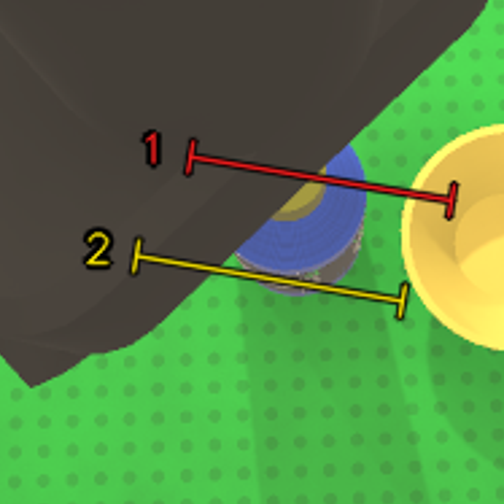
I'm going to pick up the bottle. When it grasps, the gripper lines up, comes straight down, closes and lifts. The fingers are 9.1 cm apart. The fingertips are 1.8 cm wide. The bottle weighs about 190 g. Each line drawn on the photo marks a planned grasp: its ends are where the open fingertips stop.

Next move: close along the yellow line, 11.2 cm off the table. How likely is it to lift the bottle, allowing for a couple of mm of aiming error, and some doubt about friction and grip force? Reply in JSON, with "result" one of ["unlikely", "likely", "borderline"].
{"result": "unlikely"}
